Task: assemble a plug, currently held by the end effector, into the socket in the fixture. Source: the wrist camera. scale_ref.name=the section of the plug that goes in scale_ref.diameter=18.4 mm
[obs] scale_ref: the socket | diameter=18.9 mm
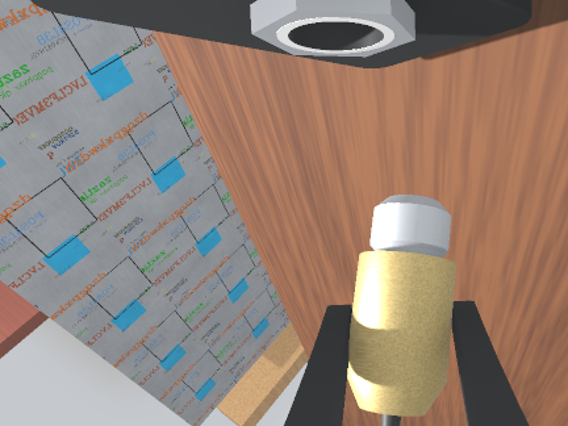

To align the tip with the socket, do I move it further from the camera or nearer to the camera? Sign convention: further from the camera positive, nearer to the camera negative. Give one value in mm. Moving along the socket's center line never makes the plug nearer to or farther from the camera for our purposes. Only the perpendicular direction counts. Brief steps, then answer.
Tip at [413, 202], socket at [336, 37]
Gap along the axis ≈ 33.9 mm
Pushed straight in, it lands at [409, 57]
Its miss has a component of 21.6 px further from the camera
Scale that way ≈ 1.31 px/mm
Offset = 21.6 / 1.31 = 16.5 mm
Final answer: -16.5

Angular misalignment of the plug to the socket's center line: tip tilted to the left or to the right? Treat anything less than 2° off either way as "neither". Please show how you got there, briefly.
Tip at [413, 202]
30 mm back along its center line: [400, 330]
If it were straight, that would be at [417, 325]
The difference has a component of 18.9 px to the left
At about 4.26 px/mm, that's 18.9 / 4.26 = 4.4 mm
Its rear end leans asin(4.4 / 30) = 8° that way, so its tip points to the right
Final answer: right

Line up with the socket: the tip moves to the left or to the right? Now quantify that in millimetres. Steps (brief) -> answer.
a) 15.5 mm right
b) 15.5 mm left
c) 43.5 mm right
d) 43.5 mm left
Tip at [413, 202], socket at [336, 37]
Gap along the axis ≈ 33.9 mm
Pushed straight in, it lands at [409, 57]
Its miss has a component of 71.7 px to the right
Scale that way ≈ 4.64 px/mm
Offset = 71.7 / 4.64 = 15.5 mm
Final answer: b

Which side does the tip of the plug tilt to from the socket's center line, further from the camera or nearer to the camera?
further

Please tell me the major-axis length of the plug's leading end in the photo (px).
54

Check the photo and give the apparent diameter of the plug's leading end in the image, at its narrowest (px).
14

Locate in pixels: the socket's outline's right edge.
[384, 36]

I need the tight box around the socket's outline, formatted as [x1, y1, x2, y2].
[288, 21, 383, 50]

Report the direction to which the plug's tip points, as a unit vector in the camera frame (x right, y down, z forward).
[0.11, -0.97, 0.21]
